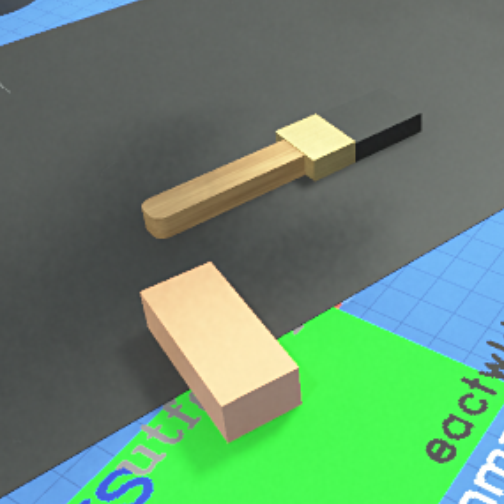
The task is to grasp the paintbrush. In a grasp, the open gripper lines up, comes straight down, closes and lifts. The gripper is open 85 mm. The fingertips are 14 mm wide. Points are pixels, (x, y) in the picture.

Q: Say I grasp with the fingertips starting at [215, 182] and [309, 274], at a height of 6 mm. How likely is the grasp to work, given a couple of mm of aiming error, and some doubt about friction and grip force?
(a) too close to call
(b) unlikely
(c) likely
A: a
